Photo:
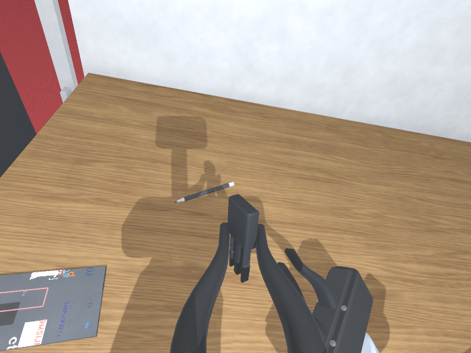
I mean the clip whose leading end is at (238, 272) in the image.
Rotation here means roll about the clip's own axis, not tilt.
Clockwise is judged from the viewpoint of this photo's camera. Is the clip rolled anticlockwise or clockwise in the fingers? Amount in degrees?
Anticlockwise, 31°
